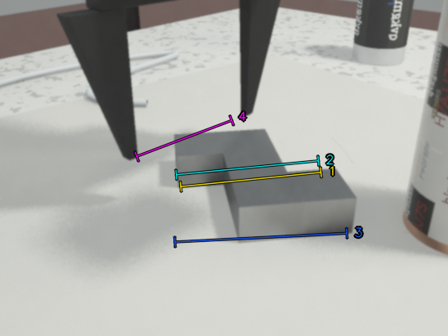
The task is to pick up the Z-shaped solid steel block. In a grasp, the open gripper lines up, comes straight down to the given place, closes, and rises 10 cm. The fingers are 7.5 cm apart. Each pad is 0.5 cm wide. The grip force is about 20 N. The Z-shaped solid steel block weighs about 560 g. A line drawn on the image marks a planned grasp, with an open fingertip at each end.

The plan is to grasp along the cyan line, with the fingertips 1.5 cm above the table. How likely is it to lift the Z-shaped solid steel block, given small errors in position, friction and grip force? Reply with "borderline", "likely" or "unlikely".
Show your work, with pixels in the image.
Open fingertips: (176, 174) and (318, 160)
Way in: clear.
The fingers overlap it by 0.4 cm from their tips.
Width at the pads: 2.8 cm
Once gripped, the pads press on it head-on.
Weight: about 560 g
Center of mass: (253, 178), 0.2 cm horizontally from the middle of where it's gripped
The pads can hold that.
Answer: likely
